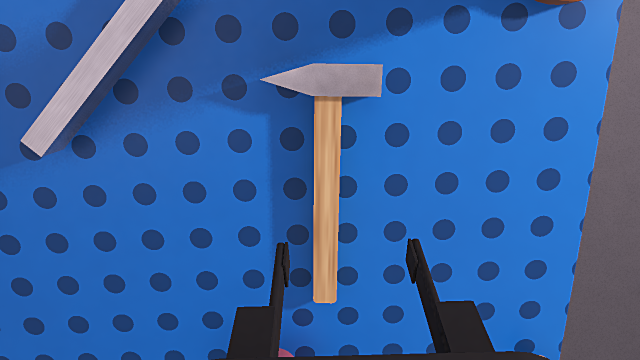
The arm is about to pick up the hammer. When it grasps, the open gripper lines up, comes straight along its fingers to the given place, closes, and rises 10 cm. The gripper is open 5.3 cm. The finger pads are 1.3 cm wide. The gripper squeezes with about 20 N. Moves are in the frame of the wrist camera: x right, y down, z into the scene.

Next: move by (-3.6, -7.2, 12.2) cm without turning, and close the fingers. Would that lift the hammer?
No

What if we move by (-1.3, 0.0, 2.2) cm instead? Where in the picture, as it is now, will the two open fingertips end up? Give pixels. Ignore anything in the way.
(267, 244) and (371, 241)

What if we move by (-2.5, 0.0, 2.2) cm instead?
(244, 244) and (348, 241)

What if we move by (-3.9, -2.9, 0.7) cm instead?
(206, 187) and (319, 184)

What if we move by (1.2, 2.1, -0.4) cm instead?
(314, 302) and (435, 299)

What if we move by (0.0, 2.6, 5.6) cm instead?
(296, 279) and (385, 276)

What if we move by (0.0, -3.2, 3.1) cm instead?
(293, 182) and (393, 179)

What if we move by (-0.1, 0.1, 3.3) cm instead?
(293, 242) and (391, 239)

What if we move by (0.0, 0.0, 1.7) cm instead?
(291, 246) and (398, 243)
